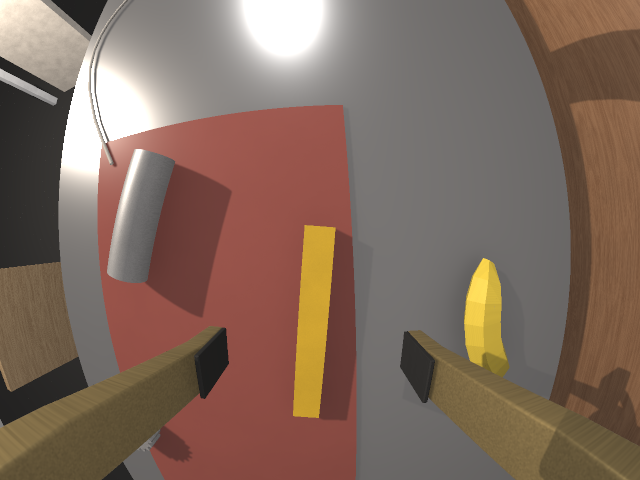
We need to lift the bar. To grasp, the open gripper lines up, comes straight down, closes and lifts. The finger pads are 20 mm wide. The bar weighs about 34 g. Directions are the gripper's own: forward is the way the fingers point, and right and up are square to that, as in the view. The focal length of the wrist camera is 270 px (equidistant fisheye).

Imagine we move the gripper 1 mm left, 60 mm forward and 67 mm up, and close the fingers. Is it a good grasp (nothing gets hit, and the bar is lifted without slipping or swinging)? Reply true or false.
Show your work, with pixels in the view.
Open fingertips: (253, 214) and (378, 217)
Their height above the table: 7 mm
Way in: clear.
The fingers overlap it by 7 mm from their tips.
Width at the pads: 19 mm
Once gripped, the pads press on it head-on.
Weight: about 34 g
Center of mass: (312, 330), 71 mm horizontally from the middle of where it's gripped
The pads can hold that.
Answer: true
